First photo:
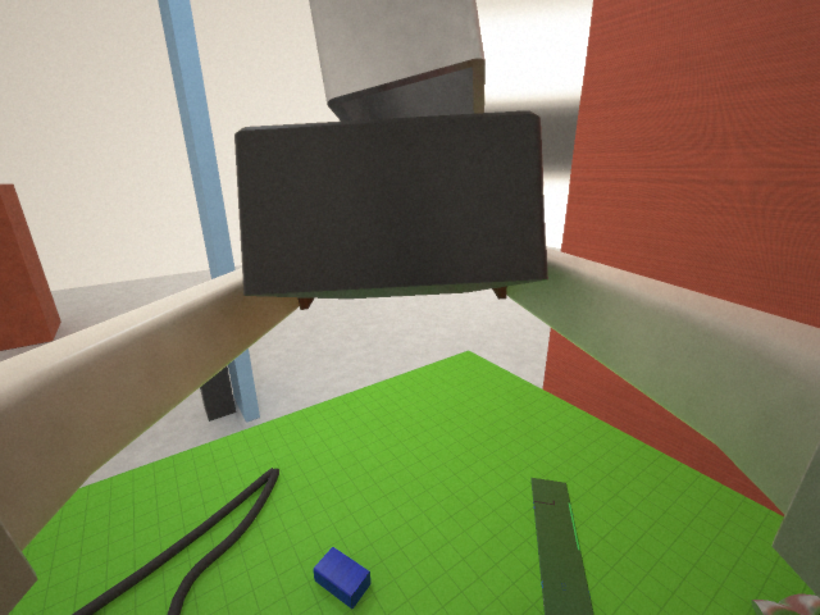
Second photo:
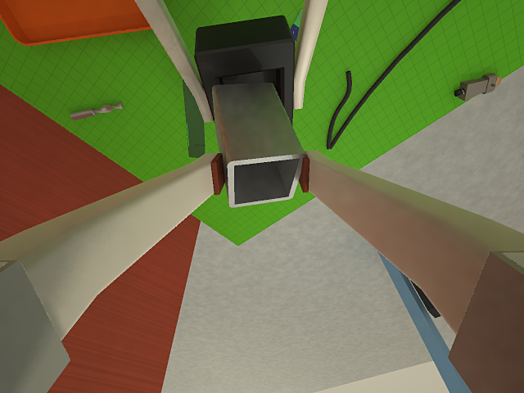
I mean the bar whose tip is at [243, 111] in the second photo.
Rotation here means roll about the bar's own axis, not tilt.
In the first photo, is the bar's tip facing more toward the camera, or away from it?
toward
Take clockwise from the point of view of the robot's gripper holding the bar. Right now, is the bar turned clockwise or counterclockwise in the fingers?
clockwise
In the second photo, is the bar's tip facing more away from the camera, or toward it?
away
